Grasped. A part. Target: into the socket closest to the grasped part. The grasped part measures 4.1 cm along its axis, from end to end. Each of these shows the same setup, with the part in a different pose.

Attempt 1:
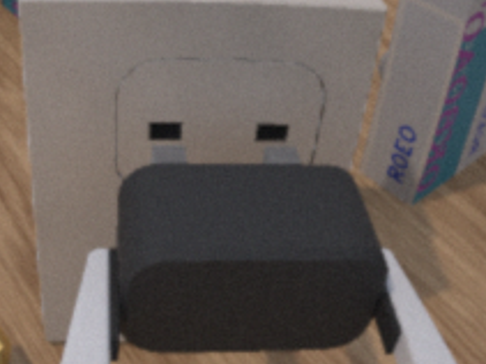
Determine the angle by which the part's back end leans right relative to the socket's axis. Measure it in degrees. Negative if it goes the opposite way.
0

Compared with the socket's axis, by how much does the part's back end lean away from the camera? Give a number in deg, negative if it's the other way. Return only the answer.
0

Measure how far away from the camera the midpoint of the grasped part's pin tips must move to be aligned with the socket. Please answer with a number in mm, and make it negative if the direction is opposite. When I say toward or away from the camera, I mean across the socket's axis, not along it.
0.0

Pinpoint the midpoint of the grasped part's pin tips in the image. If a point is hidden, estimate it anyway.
[223, 152]

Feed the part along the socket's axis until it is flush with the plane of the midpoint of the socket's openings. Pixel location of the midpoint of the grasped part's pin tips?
[219, 132]

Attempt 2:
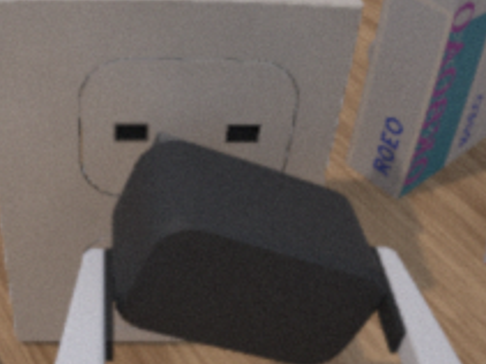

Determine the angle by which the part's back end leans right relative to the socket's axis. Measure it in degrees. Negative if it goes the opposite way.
+2

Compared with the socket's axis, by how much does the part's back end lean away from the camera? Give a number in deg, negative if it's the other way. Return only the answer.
-5

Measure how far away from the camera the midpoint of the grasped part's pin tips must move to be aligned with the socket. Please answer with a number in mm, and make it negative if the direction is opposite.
-5.6

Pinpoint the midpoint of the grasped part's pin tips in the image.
[220, 159]

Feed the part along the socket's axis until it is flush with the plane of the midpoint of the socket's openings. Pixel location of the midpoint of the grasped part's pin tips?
[218, 150]

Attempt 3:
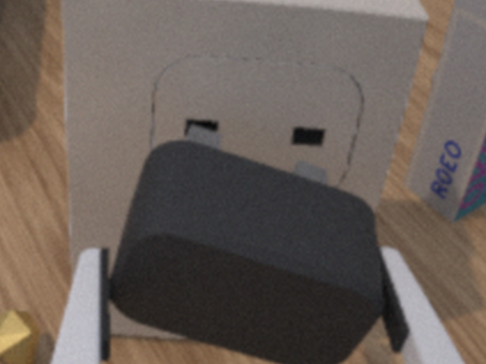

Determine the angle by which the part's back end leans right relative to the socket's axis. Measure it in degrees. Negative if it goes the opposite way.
-6

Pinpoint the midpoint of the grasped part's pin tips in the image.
[256, 153]

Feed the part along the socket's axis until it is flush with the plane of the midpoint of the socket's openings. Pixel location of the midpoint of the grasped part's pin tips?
[254, 132]

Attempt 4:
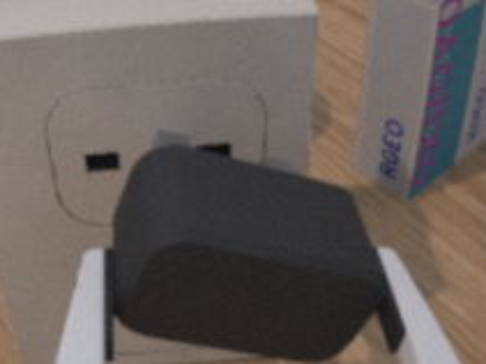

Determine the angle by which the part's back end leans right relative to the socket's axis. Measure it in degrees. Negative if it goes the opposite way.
0

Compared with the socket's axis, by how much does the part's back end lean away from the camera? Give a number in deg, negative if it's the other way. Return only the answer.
0

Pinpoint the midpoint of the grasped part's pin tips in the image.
[223, 152]

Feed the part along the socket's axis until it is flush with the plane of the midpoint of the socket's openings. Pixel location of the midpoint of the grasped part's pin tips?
[223, 152]

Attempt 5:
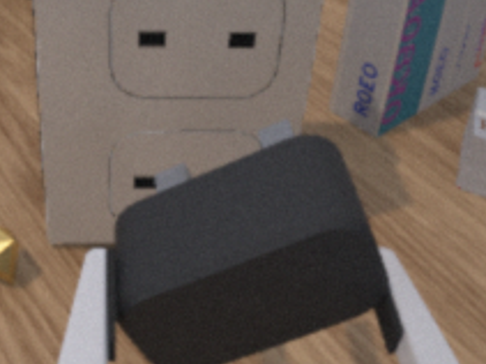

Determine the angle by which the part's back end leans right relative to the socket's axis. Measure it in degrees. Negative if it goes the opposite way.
-1

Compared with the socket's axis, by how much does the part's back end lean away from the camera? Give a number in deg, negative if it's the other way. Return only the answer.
0

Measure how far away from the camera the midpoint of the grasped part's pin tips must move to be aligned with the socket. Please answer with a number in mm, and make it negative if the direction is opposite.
-2.3

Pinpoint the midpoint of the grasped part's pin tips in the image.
[224, 152]

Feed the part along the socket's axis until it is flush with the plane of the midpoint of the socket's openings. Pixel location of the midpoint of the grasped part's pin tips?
[196, 48]

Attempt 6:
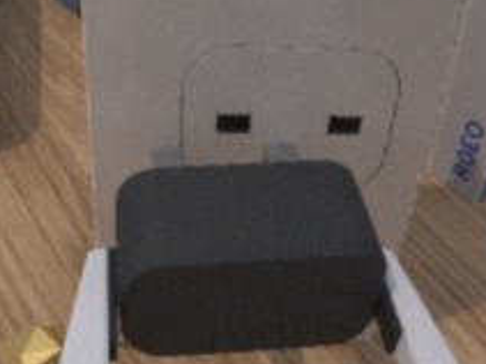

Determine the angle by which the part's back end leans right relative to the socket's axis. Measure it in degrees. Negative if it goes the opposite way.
+3

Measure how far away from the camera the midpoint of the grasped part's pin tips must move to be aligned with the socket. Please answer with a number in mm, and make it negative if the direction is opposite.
-2.9

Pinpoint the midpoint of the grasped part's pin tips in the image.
[223, 152]

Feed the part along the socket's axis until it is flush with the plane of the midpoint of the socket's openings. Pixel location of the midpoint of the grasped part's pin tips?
[222, 149]

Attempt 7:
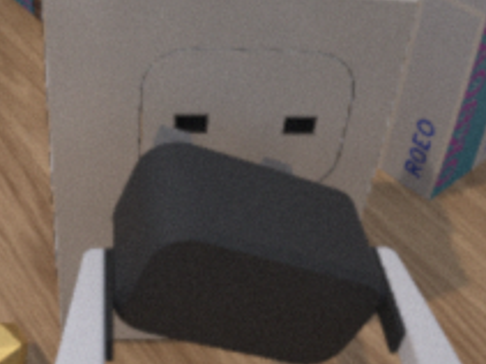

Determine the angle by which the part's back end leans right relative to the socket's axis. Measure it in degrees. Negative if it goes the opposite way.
0

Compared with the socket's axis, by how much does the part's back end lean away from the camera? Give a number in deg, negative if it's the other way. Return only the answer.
0

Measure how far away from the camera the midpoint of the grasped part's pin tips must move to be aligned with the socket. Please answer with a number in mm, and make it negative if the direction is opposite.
-1.9

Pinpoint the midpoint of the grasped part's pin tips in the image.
[223, 151]

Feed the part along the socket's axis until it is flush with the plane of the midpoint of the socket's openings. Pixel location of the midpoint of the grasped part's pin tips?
[220, 138]

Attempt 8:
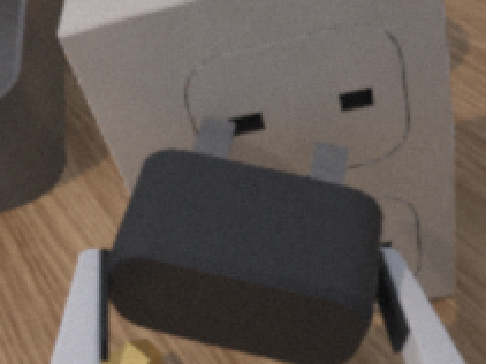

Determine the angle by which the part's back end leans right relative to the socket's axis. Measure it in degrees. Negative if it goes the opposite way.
-16

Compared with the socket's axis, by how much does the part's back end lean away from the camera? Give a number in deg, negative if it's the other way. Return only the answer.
+3

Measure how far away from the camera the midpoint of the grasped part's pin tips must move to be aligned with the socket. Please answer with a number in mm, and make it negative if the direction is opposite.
-1.7

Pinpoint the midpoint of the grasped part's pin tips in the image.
[274, 137]

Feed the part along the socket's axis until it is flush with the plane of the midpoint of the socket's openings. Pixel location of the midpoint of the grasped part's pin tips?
[272, 124]
